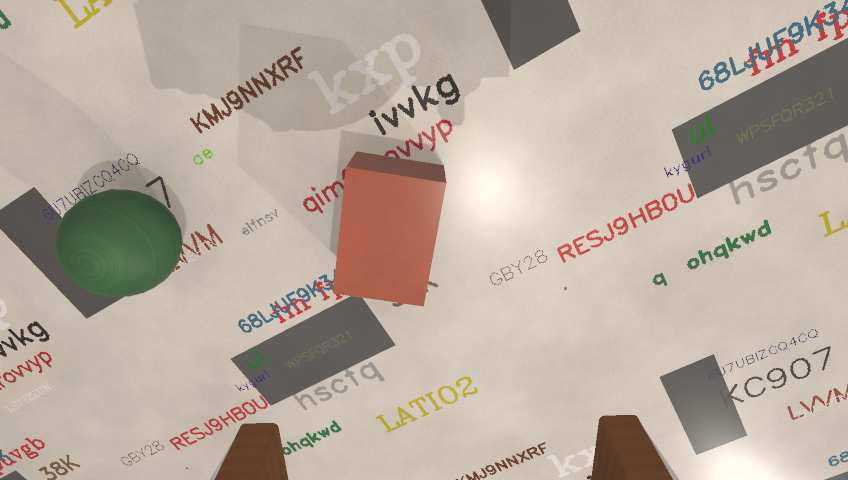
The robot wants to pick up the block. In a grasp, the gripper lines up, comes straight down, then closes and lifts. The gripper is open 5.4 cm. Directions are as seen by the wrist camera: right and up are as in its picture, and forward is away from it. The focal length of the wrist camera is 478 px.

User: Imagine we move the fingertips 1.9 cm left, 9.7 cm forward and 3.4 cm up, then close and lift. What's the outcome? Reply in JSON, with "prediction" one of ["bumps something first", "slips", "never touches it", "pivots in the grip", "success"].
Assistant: {"prediction": "never touches it"}

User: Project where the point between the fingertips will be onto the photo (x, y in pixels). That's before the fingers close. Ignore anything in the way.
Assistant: (381, 251)

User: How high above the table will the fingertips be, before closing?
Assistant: 3.8 cm

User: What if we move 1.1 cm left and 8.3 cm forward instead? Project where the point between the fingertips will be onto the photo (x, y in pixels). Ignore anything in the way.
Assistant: (399, 349)

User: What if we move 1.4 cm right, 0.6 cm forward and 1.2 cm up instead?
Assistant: (510, 377)
